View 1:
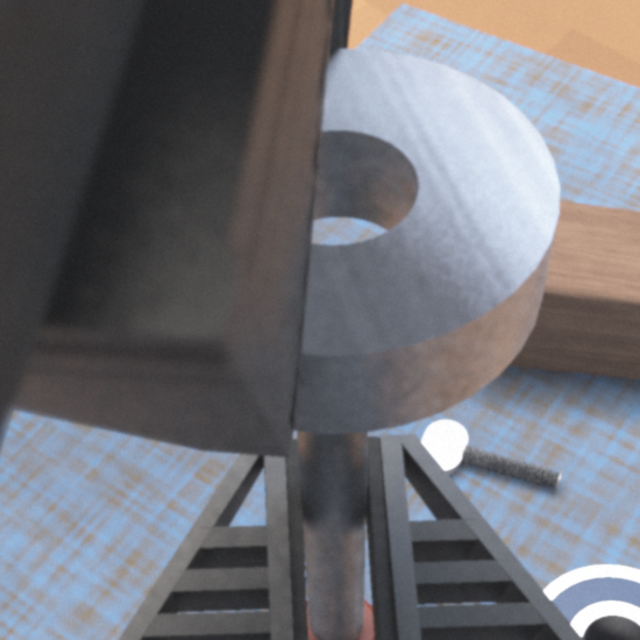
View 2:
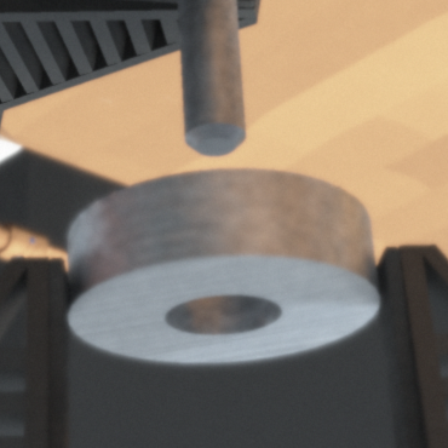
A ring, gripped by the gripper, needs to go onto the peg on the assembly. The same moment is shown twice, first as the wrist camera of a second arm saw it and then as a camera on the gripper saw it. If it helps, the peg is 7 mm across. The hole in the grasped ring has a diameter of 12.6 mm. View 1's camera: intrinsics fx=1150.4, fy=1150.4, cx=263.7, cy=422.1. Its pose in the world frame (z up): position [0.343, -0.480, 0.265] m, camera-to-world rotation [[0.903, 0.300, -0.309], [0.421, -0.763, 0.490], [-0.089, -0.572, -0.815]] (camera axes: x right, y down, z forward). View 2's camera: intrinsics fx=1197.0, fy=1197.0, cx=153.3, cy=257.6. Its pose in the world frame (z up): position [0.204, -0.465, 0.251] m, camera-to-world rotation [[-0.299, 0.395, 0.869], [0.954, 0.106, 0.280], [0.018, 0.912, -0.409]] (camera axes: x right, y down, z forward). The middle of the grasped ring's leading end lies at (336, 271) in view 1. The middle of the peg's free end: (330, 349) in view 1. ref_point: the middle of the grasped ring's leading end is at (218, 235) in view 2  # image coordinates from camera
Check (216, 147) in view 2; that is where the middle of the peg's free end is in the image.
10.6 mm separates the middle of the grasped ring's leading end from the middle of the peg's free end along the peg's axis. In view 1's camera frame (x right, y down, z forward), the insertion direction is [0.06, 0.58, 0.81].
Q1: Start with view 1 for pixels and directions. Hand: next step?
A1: It's lined up and straight, so guide it straight on.
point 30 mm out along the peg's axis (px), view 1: (324, 72)
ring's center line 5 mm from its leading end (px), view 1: (335, 227)
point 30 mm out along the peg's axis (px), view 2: (231, 404)
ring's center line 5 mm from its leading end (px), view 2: (220, 277)
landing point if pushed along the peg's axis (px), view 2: (213, 150)
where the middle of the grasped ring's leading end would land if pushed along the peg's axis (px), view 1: (337, 352)

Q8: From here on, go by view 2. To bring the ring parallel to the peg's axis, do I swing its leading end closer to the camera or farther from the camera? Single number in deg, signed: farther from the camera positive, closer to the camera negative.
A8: -0.1

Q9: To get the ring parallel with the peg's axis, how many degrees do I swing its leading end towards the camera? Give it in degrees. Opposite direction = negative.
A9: 0.1

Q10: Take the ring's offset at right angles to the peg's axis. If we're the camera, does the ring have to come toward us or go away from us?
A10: toward us
